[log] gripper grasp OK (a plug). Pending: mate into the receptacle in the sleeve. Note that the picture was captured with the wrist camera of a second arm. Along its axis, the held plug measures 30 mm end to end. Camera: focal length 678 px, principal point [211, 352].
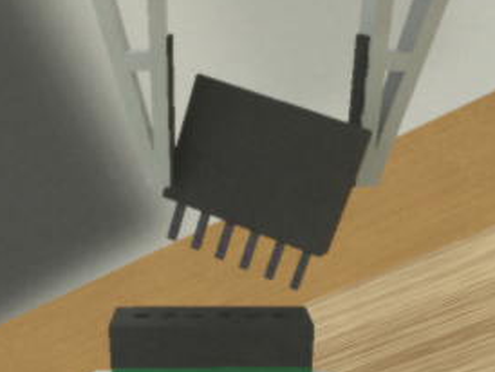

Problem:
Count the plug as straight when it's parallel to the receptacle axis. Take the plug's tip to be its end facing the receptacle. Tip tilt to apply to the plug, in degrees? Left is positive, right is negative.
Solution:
-17°
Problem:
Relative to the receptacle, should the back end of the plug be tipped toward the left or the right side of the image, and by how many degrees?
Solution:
Toward the left side, 17 degrees
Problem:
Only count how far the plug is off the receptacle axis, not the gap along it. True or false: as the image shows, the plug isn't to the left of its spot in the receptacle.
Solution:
True
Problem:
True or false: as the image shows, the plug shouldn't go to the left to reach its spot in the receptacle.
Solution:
False
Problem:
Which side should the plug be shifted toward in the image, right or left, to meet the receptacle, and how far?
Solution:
Left, 3.6 mm
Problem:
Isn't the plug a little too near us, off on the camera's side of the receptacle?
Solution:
No
